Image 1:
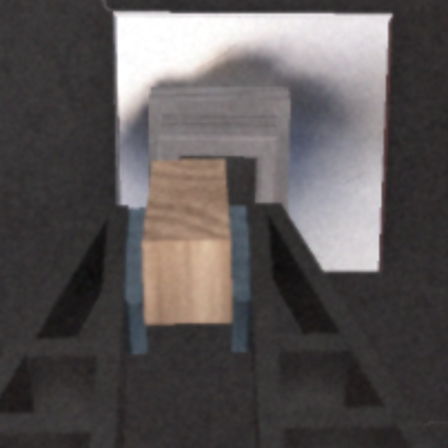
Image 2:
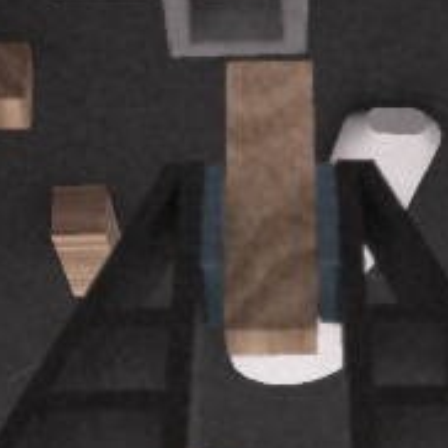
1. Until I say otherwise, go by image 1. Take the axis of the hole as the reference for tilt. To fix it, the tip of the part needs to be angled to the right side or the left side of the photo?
It needs to be angled to the right side.
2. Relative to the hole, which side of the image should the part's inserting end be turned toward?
Right
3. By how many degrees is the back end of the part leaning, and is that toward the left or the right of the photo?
2°, toward the right.
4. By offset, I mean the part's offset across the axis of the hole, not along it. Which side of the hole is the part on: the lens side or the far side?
the lens side
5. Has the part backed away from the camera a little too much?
No
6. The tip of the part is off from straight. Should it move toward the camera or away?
toward
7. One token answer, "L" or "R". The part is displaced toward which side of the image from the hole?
L
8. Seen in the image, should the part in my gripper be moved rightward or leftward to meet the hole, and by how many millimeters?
Rightward, 3.7 mm
